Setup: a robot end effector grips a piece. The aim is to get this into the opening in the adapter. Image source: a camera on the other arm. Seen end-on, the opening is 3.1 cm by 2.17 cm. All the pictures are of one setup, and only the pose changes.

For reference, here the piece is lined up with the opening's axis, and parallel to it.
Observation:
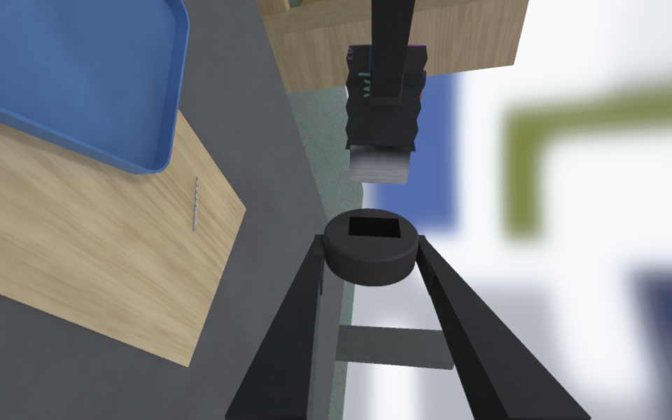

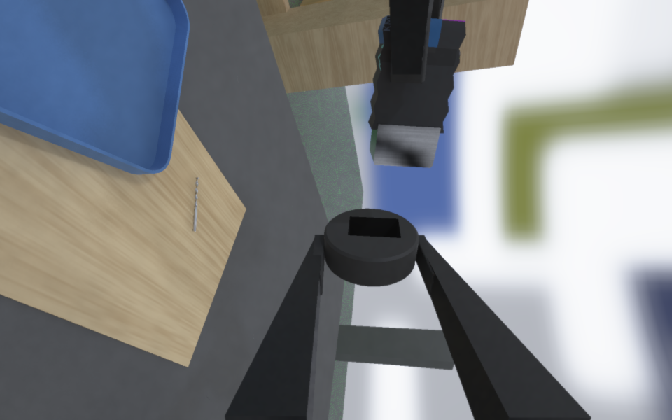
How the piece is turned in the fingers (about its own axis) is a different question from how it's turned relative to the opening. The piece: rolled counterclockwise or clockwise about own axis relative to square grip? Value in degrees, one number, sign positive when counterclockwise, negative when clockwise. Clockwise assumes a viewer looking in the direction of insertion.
+23
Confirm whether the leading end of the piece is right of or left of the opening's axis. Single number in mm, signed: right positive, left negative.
+10.8
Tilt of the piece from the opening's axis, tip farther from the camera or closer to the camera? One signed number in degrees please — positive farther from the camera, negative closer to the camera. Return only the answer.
-2
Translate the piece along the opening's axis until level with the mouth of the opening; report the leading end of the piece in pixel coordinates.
[392, 228]
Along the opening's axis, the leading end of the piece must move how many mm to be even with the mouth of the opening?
43.5 mm

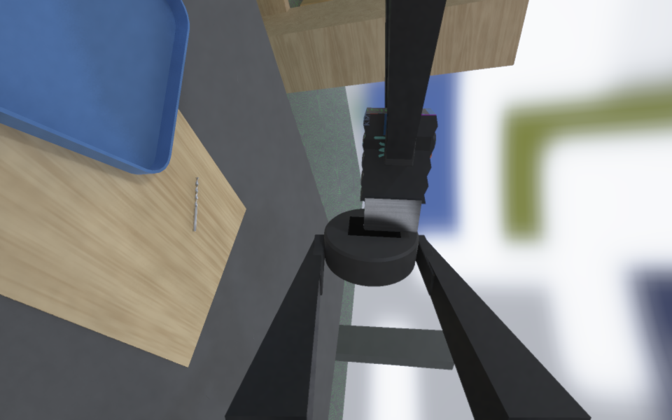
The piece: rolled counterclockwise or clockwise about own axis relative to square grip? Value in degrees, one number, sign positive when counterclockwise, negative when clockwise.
0
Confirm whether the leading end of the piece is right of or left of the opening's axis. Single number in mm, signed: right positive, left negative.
+8.8
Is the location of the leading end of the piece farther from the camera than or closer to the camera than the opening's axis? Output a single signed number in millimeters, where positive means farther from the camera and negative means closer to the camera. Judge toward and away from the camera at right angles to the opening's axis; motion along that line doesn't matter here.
-1.3
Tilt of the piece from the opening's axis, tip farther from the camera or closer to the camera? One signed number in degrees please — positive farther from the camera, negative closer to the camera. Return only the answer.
-1
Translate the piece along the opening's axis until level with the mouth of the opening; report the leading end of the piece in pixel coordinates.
[388, 229]
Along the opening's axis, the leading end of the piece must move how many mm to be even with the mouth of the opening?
4.7 mm

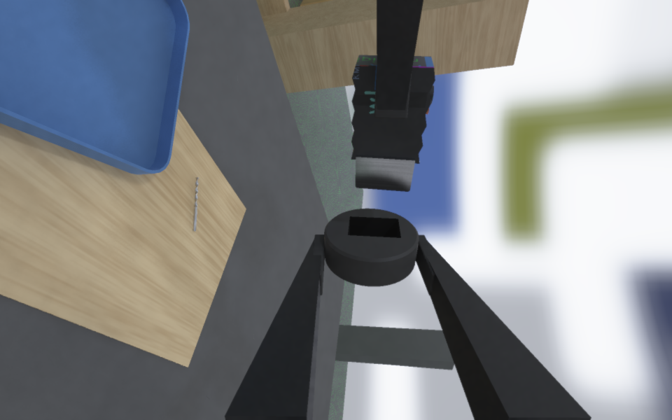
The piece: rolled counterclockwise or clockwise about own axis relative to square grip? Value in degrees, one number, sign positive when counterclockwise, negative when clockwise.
0
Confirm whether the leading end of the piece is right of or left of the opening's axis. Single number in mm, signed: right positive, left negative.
+3.1
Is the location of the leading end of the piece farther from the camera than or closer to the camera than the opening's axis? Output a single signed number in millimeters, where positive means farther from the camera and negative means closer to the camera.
+5.8
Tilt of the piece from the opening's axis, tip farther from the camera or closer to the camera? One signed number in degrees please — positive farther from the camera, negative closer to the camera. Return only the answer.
+12
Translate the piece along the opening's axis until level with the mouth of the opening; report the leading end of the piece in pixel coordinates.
[379, 222]
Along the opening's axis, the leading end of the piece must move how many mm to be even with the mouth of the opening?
29.0 mm

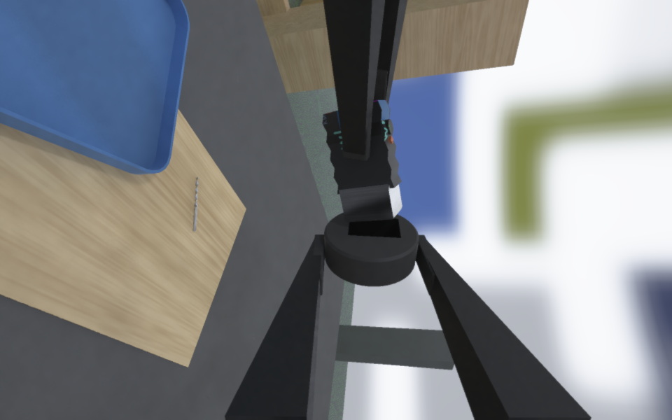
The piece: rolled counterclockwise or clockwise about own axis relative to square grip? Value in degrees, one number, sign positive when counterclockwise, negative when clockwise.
+3
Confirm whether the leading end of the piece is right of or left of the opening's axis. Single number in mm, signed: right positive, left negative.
-0.3
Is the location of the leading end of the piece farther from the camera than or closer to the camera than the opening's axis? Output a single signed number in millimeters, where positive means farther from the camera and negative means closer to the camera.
+3.2
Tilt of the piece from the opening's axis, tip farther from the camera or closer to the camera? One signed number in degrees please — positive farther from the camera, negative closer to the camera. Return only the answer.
-14
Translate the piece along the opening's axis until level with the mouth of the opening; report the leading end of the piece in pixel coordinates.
[373, 223]
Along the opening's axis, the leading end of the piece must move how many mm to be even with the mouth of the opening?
6.0 mm

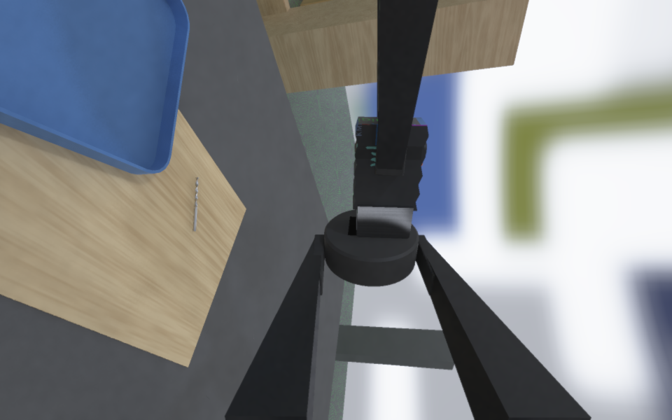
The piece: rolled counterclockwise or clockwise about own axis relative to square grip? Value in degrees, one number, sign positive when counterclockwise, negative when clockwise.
+3
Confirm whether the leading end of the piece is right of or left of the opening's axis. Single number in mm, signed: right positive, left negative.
+4.5
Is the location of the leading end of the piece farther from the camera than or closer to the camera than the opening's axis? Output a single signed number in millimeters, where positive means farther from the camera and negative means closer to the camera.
-1.9
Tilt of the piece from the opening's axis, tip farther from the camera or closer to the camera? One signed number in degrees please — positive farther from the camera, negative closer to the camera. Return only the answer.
0
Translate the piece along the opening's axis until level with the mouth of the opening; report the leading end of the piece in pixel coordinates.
[381, 228]
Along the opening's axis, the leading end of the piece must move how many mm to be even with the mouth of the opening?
0.2 mm

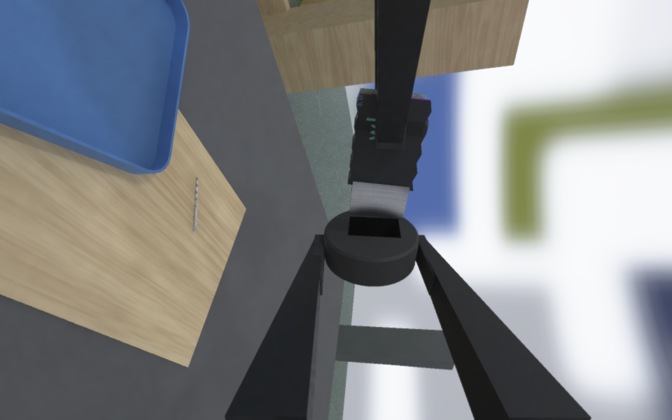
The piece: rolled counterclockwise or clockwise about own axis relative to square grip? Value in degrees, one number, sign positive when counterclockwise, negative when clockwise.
0
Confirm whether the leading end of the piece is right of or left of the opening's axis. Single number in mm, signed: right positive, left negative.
-0.1
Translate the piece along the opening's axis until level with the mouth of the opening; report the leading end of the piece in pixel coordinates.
[373, 226]
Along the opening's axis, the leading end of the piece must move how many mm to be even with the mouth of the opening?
12.9 mm

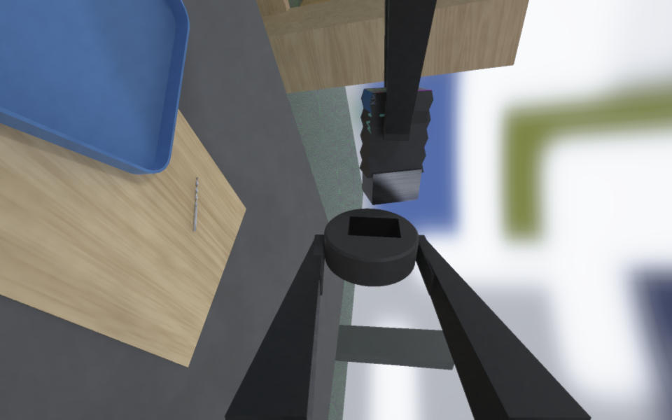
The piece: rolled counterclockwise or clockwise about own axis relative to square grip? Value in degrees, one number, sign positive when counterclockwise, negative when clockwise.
+18
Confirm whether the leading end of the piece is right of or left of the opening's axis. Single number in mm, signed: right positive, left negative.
+7.7
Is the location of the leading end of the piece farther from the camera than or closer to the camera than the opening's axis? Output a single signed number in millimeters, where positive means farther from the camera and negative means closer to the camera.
+19.5
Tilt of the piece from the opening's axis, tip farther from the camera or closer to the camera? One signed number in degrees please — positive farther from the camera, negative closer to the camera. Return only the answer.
0
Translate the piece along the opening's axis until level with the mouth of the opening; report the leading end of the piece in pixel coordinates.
[387, 211]
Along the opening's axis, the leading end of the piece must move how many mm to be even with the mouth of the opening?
12.2 mm
